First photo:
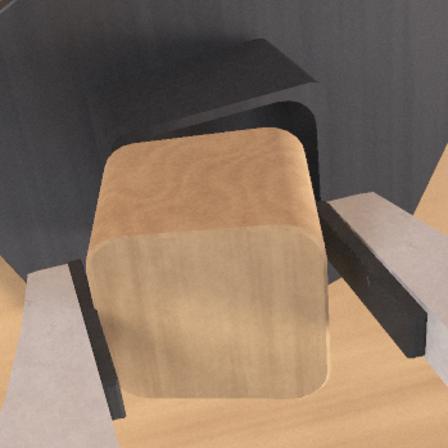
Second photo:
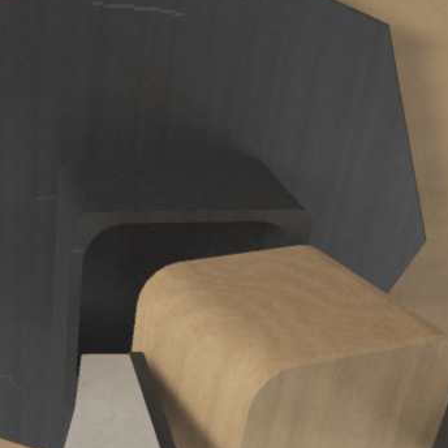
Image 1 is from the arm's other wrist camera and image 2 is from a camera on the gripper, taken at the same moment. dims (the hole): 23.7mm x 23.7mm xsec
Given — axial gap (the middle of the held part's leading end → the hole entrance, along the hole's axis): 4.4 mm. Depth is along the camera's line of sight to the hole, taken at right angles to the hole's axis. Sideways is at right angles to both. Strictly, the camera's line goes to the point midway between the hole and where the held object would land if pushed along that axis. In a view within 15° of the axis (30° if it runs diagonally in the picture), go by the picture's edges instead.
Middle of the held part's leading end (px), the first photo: (206, 214)
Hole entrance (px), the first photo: (226, 198)
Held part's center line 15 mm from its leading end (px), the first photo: (206, 288)
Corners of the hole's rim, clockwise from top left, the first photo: (121, 144), (314, 91), (323, 248), (150, 290)
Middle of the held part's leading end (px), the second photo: (221, 344)
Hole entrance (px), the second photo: (180, 316)
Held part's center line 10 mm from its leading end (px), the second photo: (272, 392)
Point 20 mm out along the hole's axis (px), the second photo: (224, 416)
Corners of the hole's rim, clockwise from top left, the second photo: (84, 224), (300, 220), (265, 398), (74, 401)
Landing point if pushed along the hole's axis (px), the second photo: (212, 325)
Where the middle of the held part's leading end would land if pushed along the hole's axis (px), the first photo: (195, 198)
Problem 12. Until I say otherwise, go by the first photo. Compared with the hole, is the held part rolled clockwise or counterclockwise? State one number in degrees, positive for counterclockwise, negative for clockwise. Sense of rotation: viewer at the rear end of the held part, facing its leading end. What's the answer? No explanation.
-1
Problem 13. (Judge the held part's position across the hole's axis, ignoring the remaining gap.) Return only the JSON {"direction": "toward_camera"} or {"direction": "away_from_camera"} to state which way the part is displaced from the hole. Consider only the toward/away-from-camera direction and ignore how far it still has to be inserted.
{"direction": "toward_camera"}
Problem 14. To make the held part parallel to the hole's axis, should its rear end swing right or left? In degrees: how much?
16° right
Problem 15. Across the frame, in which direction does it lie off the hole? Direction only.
left
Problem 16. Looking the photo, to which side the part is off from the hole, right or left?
Left
